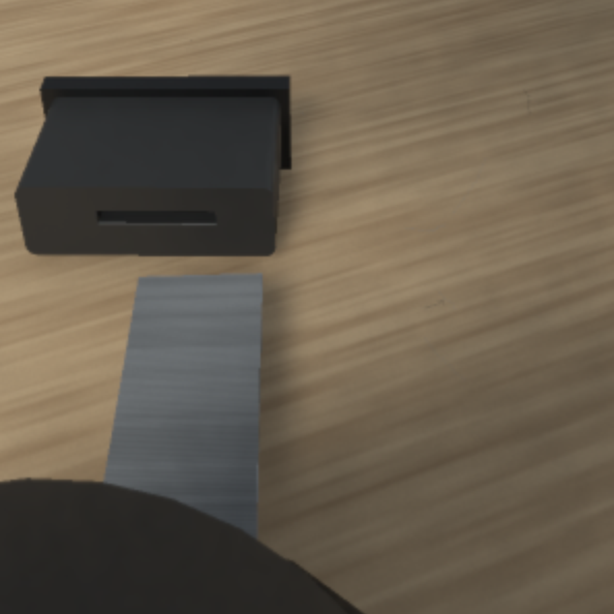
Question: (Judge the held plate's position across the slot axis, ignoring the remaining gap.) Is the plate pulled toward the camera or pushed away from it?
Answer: pulled
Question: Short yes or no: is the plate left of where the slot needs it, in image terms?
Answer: No
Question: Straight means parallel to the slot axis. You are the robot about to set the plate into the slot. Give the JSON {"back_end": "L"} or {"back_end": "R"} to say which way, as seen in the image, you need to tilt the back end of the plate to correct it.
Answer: {"back_end": "L"}
